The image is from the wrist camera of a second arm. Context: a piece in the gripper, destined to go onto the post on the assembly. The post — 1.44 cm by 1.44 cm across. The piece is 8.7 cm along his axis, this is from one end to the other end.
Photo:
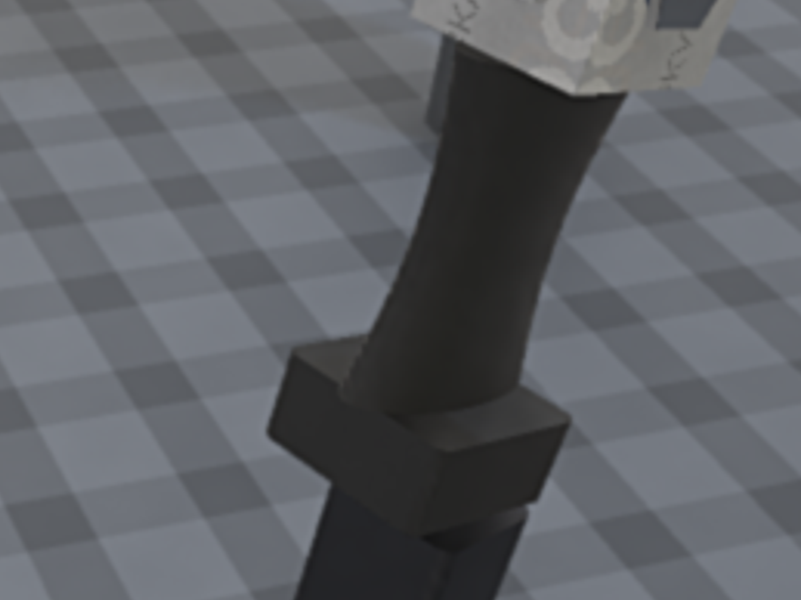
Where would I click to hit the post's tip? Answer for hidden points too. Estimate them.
(431, 495)
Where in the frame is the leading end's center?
(401, 468)
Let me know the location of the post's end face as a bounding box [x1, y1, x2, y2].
[324, 439, 537, 556]
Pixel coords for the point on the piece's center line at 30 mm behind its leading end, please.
(516, 156)
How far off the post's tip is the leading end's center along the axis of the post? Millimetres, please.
2.1 mm
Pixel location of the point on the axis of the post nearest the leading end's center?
(438, 476)
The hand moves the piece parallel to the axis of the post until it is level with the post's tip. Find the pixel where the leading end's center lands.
(394, 487)
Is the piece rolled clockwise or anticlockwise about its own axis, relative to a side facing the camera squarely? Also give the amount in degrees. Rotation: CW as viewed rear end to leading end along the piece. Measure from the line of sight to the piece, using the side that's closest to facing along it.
clockwise, 33°
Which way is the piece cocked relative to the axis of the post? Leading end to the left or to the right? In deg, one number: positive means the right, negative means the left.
-1
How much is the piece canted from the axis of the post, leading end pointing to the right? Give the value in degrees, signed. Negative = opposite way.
-1
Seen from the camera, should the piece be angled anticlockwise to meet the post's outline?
Yes
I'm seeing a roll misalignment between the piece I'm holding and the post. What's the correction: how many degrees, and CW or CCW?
6° CCW
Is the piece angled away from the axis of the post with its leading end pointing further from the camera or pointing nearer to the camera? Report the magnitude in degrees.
nearer, 3°
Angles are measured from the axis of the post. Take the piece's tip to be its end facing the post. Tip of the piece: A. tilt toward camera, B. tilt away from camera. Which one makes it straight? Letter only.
B
